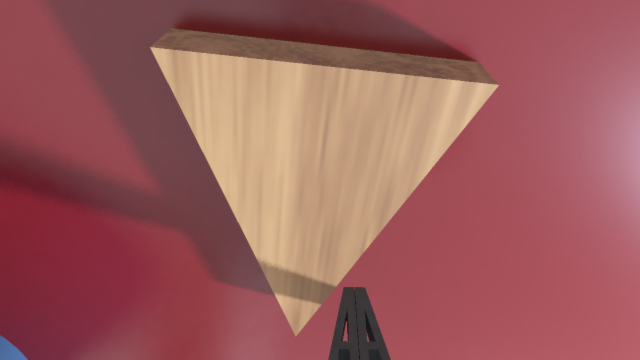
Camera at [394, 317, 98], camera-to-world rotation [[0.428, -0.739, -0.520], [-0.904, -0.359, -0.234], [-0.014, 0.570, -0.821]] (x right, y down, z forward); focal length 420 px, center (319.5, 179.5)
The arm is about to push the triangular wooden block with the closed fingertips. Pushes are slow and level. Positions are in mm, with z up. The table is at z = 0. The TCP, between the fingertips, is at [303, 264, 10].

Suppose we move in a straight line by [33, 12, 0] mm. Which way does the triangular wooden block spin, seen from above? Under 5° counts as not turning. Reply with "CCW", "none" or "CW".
none

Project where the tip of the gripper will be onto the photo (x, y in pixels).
[371, 205]

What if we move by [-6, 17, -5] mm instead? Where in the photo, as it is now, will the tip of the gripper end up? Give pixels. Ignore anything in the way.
[296, 276]

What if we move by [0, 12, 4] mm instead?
[320, 291]

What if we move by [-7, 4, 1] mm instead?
[331, 304]
